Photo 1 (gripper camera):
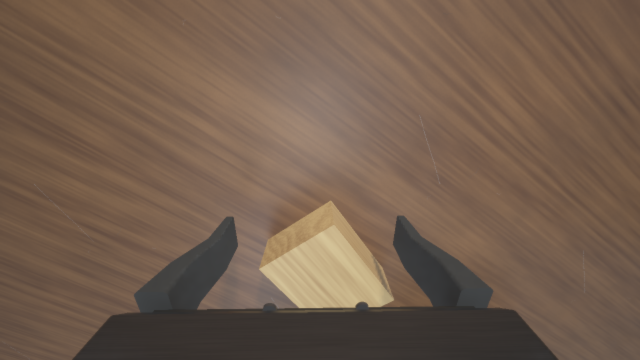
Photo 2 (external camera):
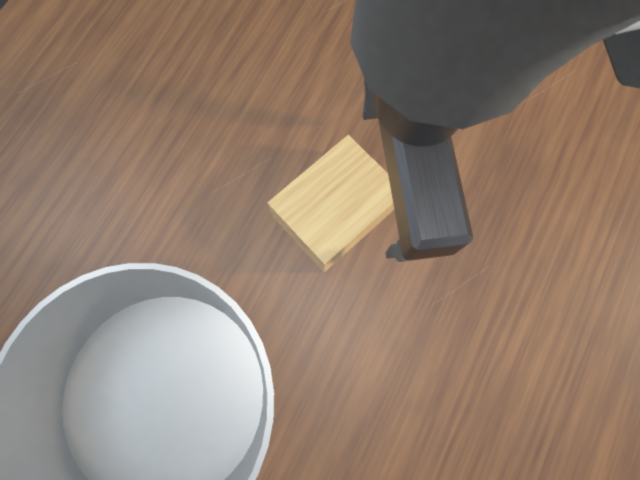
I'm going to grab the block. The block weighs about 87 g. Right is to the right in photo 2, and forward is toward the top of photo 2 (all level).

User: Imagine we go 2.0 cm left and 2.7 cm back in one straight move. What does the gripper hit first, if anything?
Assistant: The block
